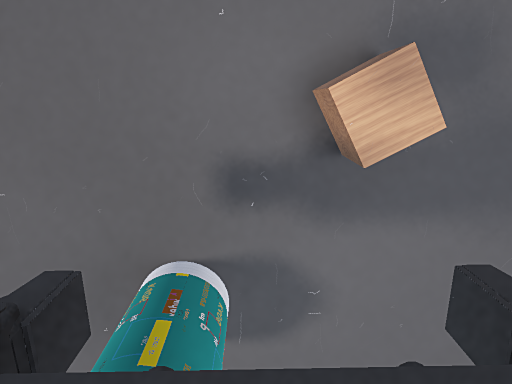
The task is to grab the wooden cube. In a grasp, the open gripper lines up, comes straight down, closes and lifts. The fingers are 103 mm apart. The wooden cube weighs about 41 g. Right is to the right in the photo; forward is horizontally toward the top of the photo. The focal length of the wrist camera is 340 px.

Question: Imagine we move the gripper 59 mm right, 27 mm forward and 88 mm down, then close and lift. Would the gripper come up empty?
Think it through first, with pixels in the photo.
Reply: Open fingertips: (275, 157) and (474, 155)
Their height above the table: 25 mm
Way in: clear.
The fingers overlap it by 16 mm from their tips.
They meet a corner or a slope.
That's too steep for friction to hold.
Answer: Yes.
